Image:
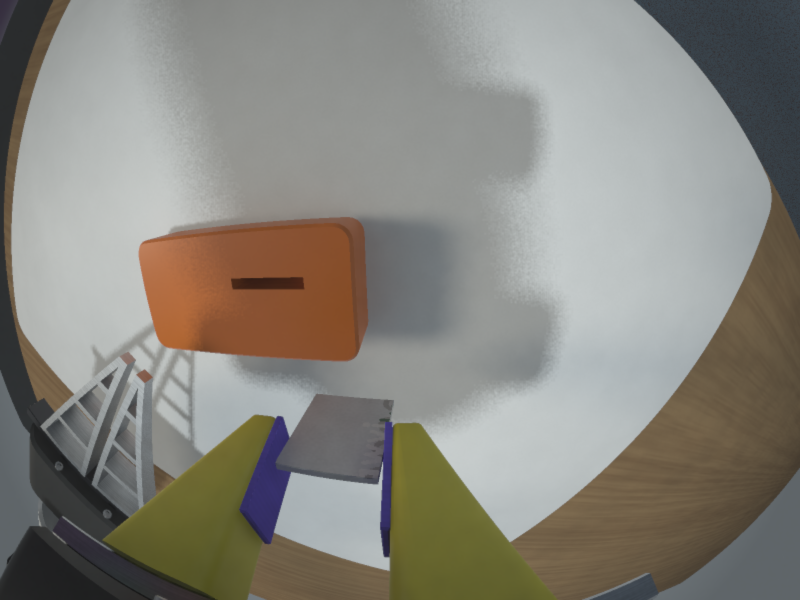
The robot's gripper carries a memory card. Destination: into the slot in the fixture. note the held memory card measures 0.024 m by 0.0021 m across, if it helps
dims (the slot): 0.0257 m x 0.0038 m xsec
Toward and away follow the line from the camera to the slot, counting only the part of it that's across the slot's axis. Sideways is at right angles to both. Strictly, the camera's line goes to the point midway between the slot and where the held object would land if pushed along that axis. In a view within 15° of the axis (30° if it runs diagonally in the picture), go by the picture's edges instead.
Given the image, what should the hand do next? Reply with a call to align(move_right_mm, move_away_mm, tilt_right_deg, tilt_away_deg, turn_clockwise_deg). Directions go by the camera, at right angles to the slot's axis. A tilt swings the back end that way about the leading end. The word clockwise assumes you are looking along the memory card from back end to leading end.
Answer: align(-42.3, -10.2, 5, 2, -1)
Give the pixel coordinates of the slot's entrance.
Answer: (265, 283)
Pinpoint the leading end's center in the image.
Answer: (354, 399)
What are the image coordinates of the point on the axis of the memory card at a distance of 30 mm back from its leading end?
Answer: (326, 469)
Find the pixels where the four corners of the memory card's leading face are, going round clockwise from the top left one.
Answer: (316, 393), (393, 399), (393, 405), (317, 398)
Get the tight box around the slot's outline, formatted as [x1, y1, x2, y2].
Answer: [230, 277, 304, 289]
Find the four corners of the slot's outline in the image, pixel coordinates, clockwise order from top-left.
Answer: (230, 278), (303, 277), (304, 289), (232, 289)
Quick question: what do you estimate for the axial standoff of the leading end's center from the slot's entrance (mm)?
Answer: 10.1 mm
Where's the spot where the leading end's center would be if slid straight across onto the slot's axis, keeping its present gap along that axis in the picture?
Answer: (250, 294)
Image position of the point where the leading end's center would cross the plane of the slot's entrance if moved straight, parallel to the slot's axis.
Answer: (359, 381)
